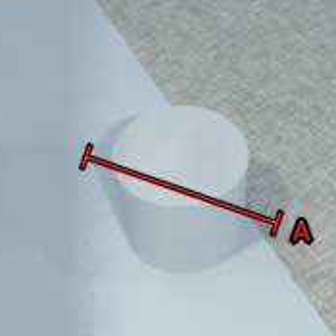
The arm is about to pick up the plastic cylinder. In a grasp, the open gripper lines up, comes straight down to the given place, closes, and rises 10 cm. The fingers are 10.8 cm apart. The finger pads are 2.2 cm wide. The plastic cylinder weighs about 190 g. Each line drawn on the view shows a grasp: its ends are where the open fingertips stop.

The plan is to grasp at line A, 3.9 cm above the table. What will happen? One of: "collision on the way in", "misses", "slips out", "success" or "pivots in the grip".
success
